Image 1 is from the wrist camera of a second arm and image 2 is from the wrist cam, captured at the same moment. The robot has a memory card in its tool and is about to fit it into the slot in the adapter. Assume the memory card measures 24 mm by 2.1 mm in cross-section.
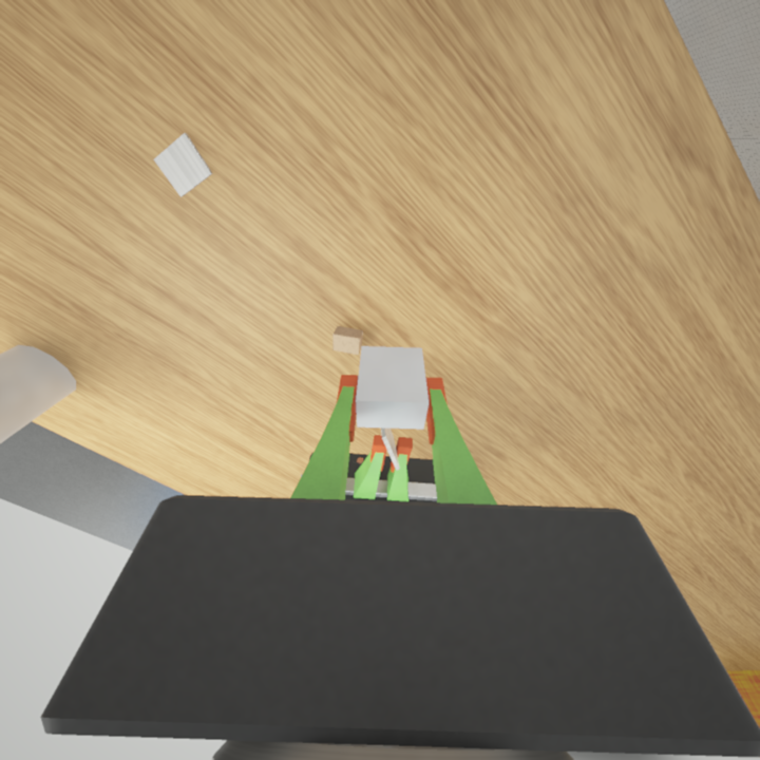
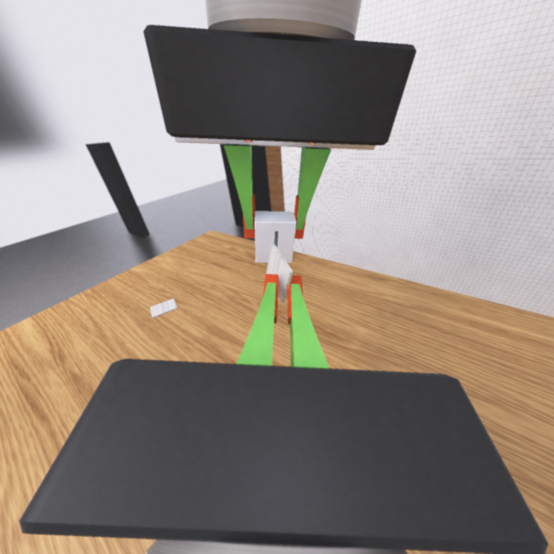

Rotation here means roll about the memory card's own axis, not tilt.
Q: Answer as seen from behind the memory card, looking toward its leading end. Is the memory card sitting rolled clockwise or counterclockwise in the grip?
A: clockwise
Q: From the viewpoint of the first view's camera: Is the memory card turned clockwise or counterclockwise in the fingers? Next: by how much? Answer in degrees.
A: 8° counterclockwise
